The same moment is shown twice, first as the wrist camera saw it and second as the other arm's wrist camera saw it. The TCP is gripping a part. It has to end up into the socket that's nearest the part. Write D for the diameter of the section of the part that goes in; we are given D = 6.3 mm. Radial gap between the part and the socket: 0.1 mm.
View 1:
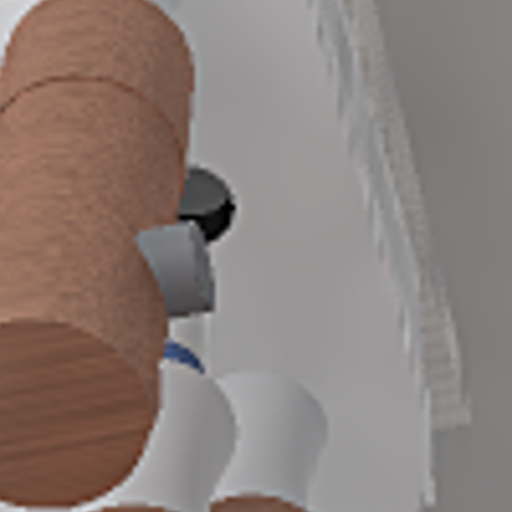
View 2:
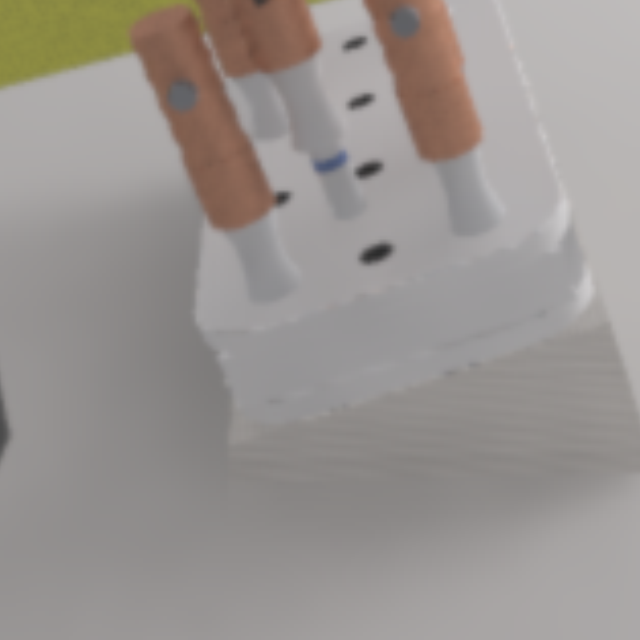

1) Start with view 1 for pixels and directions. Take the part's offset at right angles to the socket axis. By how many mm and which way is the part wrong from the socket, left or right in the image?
1 mm left
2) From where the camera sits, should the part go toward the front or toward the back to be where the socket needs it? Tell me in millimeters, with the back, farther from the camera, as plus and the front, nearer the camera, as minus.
-2 mm
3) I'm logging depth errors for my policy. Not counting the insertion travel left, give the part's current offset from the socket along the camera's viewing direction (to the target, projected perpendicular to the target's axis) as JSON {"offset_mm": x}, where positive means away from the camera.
{"offset_mm": 2}
